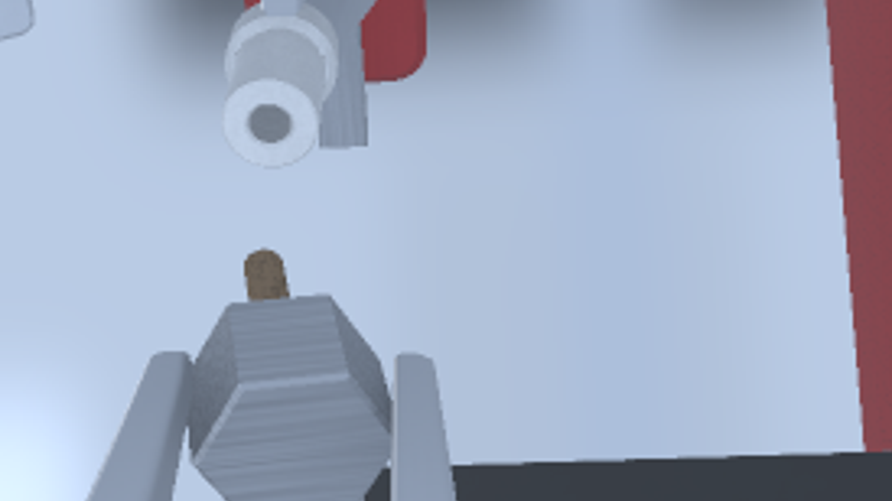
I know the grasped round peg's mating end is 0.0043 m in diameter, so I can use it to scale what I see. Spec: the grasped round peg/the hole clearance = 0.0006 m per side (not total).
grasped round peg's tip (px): [263, 266]
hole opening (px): [269, 125]
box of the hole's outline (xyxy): [248, 106, 290, 144]
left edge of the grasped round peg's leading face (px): [243, 264]
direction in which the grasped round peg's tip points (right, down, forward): [-0.14, -0.53, 0.84]
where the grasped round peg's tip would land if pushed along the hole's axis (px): [287, 124]
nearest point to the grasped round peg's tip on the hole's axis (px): [242, 267]
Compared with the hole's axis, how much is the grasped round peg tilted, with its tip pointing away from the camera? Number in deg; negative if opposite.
3
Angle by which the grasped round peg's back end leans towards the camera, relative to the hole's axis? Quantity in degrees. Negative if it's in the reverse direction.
3
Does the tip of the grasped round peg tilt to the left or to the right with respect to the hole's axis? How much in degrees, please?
left, 11°
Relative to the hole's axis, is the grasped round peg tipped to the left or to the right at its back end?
right
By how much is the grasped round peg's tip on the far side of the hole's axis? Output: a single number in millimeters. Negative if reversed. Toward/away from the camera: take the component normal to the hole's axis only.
-0.6
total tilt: 11°
